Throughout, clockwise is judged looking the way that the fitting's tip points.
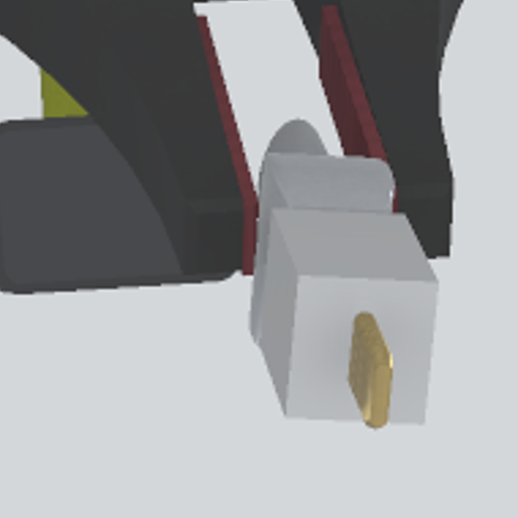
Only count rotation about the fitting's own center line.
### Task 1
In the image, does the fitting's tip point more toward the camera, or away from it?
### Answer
Toward
